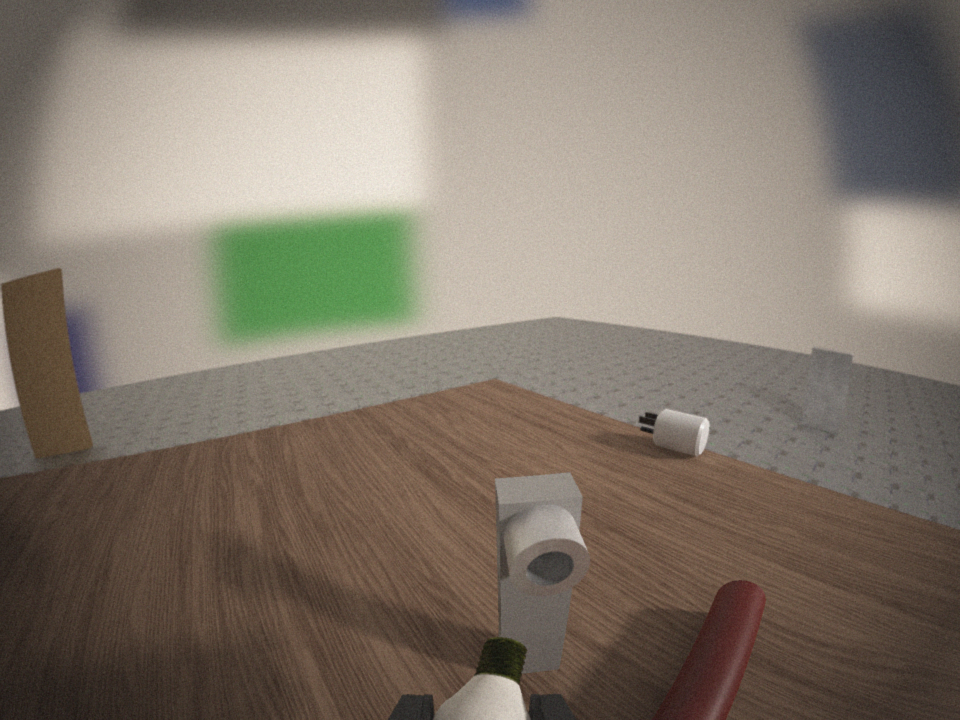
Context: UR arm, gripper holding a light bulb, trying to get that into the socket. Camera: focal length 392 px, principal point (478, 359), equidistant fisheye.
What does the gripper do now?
Tilt the light bulb's tail end 18° right and 5° towards the camera, pivoting on its leading end. Move the light bulb 15 mm right and 18 mm towards the camera. Then slide it straight in.

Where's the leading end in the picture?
(505, 646)

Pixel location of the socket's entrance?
(550, 569)

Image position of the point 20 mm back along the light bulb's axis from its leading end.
(488, 710)

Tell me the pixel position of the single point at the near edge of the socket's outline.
(548, 552)

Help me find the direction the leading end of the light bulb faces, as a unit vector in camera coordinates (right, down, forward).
[0.25, -0.35, 0.90]

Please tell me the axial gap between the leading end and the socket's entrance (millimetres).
9 mm

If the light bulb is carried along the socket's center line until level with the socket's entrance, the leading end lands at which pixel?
(502, 621)

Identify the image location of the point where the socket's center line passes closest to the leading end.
(557, 594)
